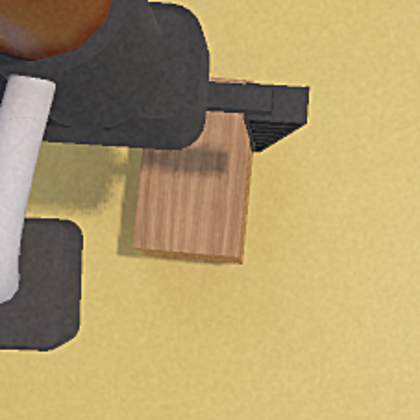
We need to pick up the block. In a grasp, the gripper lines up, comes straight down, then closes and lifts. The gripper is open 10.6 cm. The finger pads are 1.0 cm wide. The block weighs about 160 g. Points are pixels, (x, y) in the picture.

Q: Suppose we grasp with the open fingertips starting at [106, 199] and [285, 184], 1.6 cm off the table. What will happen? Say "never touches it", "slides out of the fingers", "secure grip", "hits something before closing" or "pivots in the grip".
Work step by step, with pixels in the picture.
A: Way in: clear.
The fingers overlap it by 3.0 cm from their tips.
Width at the pads: 6.1 cm
Once gripped, the pads press on it about 10° from head-on.
Weight: about 160 g
Center of mass: [198, 171], 1.1 cm horizontally from the middle of where it's gripped
The pads can hold that.
Answer: secure grip
